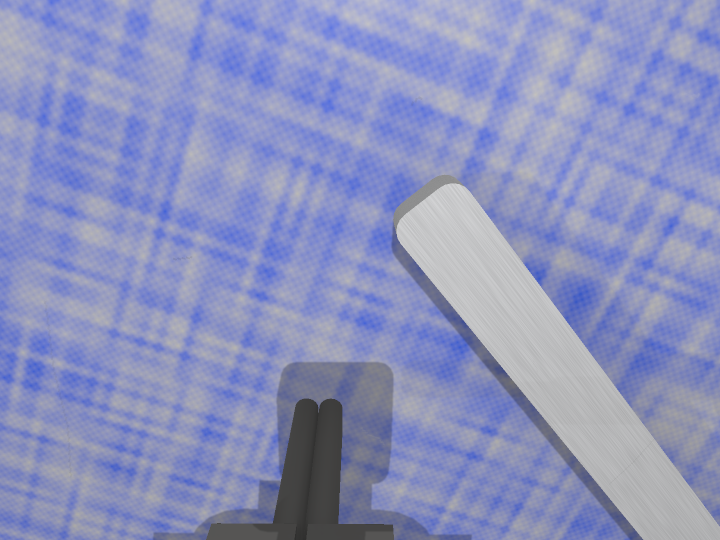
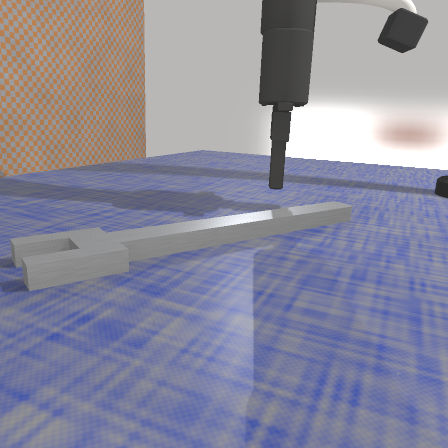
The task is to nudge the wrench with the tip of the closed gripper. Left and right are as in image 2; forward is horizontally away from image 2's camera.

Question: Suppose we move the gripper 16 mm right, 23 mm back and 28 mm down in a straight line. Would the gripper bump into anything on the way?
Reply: Yes.
